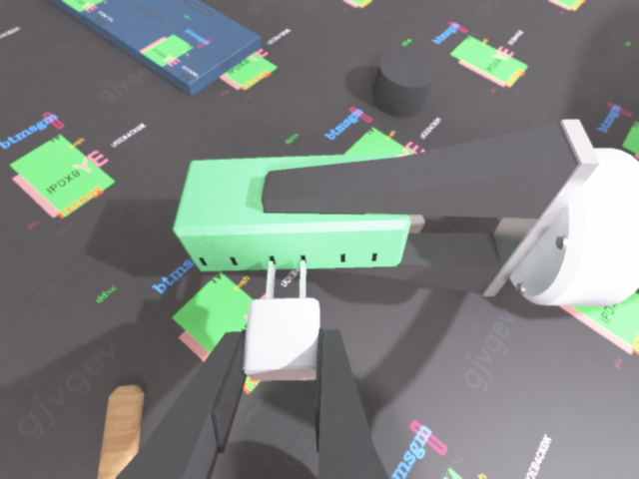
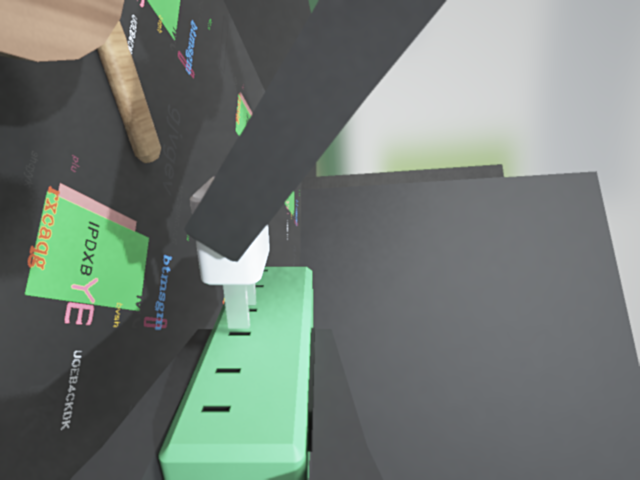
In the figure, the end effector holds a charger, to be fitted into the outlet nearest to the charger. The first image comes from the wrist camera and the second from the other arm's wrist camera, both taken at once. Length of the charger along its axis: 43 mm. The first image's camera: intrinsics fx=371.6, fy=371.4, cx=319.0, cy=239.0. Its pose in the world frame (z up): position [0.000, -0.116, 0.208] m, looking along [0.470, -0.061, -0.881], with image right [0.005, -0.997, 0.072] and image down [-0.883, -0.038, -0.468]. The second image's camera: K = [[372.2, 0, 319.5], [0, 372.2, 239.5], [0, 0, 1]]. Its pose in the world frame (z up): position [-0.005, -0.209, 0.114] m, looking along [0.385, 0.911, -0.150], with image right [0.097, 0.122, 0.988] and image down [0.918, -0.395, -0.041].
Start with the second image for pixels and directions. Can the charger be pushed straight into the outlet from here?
Yes. It's lined up and straight, so push it straight in.
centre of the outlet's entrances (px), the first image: (287, 259)
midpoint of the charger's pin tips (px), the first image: (287, 264)
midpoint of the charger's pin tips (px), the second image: (243, 315)
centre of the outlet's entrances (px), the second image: (243, 321)
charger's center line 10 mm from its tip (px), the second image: (240, 288)
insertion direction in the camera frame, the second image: [0.00, 0.92, 0.40]
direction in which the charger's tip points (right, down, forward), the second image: [0.00, 0.92, 0.40]
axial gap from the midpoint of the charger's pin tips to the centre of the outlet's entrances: 2 mm
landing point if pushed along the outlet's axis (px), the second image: (243, 321)
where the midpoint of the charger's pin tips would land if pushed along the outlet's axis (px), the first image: (287, 259)
